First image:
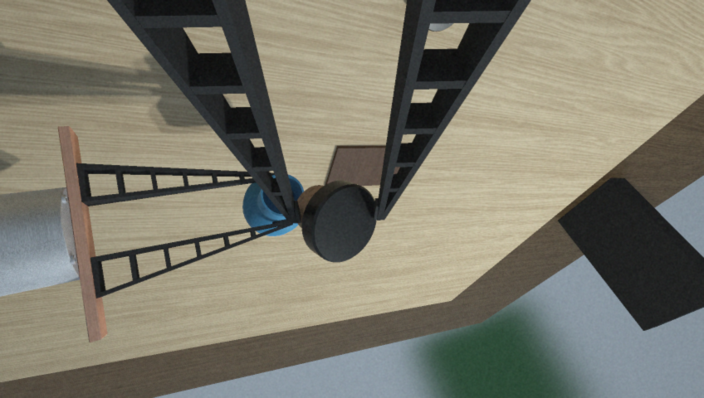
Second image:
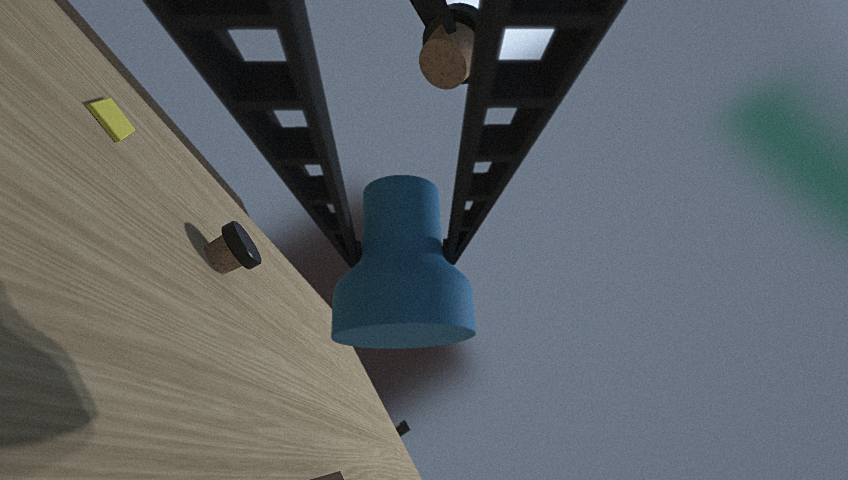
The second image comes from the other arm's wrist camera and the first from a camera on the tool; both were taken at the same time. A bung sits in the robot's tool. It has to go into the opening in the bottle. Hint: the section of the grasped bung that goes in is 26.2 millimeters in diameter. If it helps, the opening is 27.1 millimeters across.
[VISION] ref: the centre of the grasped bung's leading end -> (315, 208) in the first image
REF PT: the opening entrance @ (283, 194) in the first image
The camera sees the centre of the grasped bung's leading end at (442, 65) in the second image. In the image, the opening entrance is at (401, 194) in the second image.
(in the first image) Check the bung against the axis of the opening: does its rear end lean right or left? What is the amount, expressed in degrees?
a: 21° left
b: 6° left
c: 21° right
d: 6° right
c
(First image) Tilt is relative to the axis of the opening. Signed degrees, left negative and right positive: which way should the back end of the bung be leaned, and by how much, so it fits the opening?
-21°
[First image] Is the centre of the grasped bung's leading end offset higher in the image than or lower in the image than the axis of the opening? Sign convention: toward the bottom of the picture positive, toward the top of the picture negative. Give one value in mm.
19
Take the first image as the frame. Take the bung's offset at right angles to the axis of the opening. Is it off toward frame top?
No
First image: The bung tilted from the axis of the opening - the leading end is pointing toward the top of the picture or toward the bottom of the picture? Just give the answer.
up
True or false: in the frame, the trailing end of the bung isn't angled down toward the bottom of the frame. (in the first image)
False
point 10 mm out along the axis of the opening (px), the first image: (285, 191)
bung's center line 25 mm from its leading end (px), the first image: (345, 223)
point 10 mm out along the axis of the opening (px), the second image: (400, 173)
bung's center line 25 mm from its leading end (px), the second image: (461, 42)
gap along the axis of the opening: 69 mm
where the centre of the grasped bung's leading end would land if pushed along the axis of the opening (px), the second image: (451, 196)
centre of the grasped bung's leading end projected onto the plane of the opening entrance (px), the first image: (292, 223)
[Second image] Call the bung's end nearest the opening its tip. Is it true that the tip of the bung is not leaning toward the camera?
No
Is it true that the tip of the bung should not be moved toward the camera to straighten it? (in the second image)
Yes
